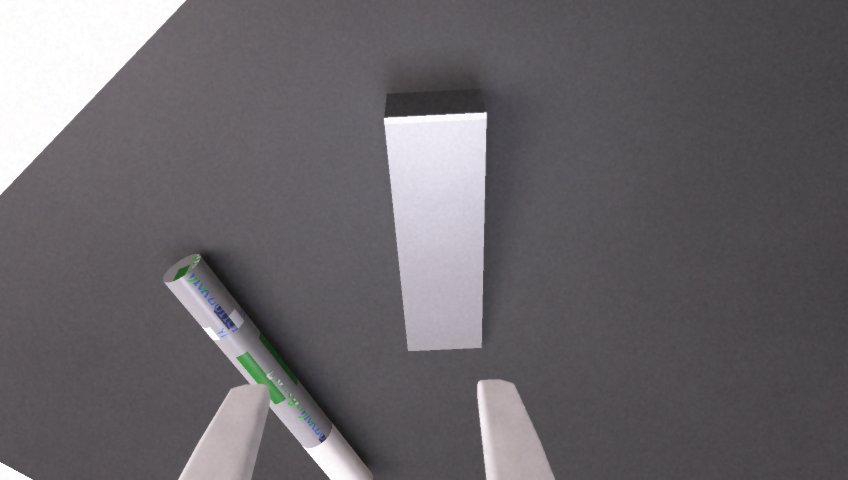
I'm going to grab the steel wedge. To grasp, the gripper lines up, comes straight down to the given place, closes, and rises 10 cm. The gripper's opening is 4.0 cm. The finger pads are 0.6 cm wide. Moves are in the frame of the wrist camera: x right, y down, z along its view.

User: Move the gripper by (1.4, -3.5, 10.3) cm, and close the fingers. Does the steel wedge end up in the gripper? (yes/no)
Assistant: yes

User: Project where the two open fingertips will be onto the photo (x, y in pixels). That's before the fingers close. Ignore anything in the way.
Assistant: (380, 223) and (493, 221)

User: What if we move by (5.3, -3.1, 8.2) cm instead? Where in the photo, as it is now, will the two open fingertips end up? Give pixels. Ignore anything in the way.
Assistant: (496, 235) and (621, 233)

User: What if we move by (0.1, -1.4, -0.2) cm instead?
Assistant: (272, 322) and (483, 318)
